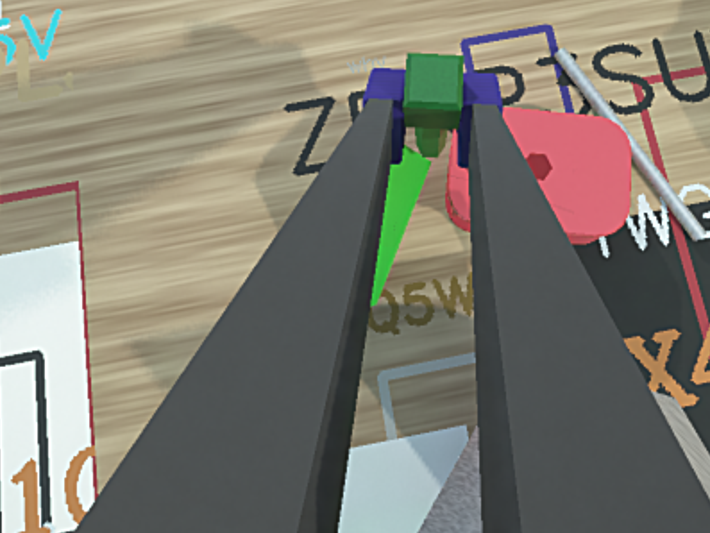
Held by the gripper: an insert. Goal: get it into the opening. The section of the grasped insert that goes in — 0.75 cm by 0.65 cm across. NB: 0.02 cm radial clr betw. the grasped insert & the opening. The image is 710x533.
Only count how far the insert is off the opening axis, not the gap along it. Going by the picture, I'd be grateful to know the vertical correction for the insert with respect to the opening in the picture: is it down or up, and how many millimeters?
Down, 4.0 mm
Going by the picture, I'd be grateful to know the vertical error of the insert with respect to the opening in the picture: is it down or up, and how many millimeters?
Up, 4.0 mm
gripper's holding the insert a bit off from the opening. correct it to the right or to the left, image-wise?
to the right
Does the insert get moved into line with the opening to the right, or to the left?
right
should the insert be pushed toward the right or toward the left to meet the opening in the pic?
toward the right
